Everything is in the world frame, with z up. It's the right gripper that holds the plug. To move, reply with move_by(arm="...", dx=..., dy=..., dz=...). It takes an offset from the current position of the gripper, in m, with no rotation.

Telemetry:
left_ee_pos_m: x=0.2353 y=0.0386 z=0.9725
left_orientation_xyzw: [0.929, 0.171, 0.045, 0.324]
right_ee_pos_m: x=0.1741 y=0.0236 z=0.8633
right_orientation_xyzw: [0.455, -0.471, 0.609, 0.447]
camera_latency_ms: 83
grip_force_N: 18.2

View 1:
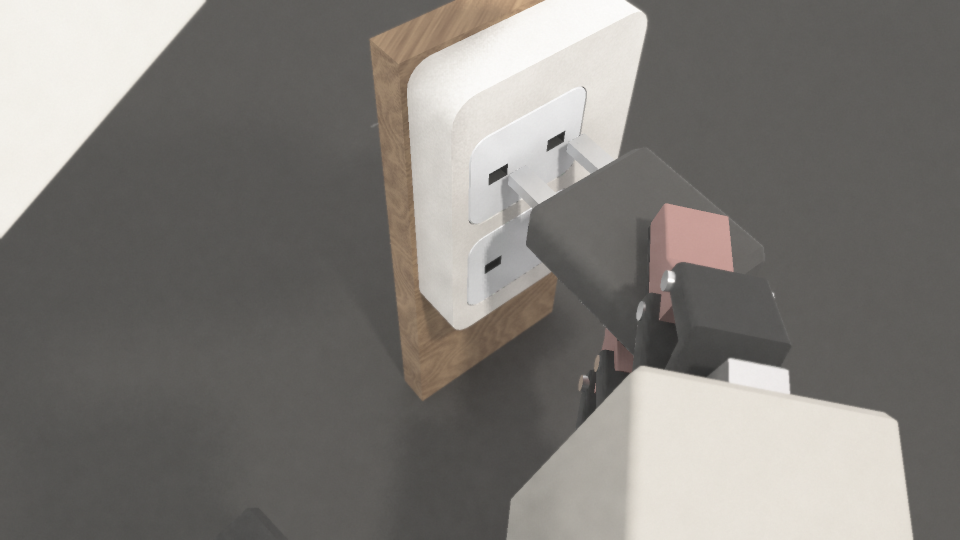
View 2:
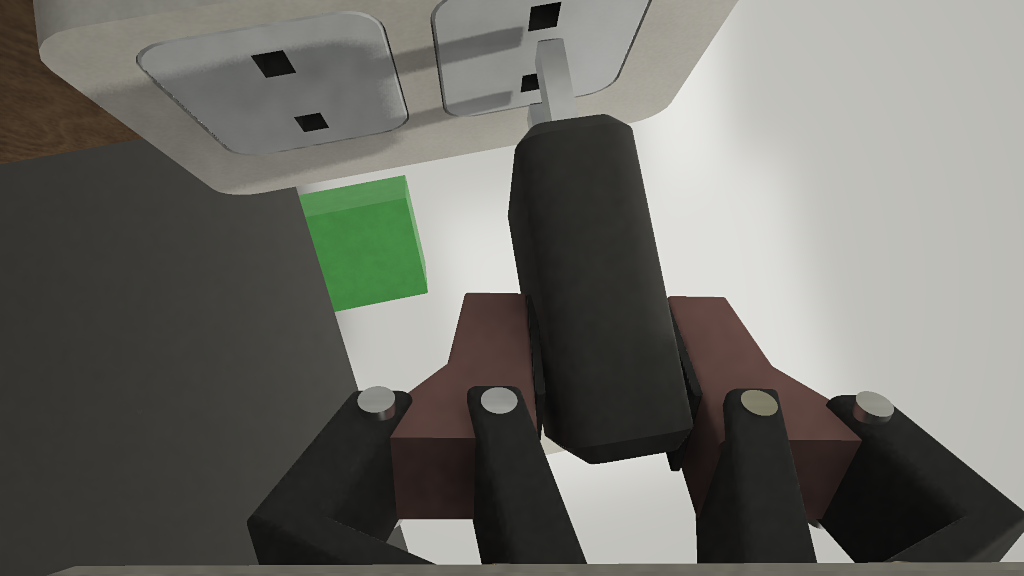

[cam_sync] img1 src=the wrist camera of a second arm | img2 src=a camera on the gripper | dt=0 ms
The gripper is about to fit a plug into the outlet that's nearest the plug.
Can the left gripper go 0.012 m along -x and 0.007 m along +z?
move_by(arm="left", dx=-0.0120, dy=0.0000, dz=0.0070)
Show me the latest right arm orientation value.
[0.455, -0.471, 0.609, 0.447]
